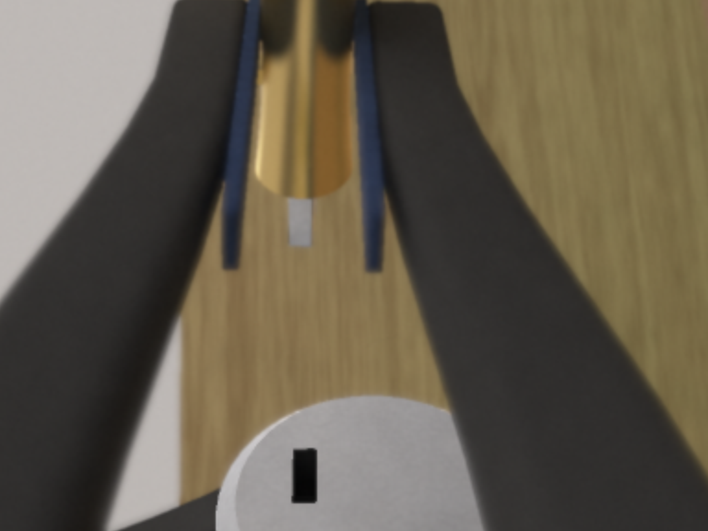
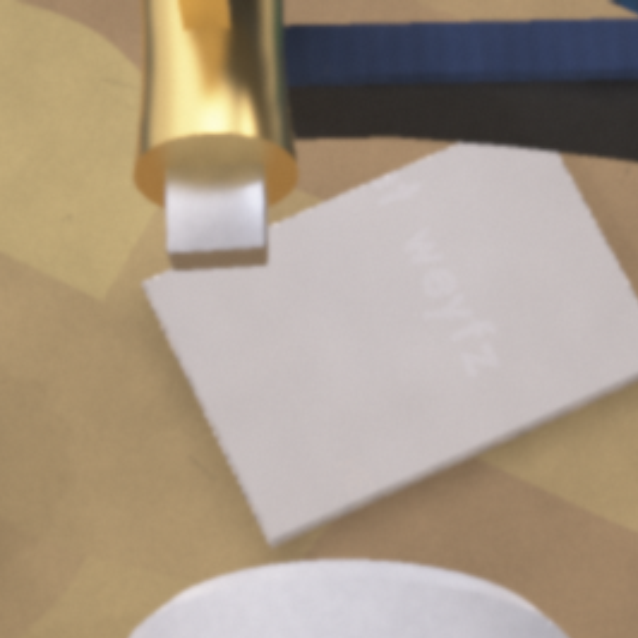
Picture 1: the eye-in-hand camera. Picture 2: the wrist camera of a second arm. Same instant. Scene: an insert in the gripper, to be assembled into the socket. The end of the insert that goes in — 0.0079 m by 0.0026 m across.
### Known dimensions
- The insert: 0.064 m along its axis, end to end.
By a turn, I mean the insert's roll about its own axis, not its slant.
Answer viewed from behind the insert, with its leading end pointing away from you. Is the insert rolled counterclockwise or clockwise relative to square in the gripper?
clockwise
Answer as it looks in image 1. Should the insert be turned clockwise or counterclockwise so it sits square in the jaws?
counterclockwise
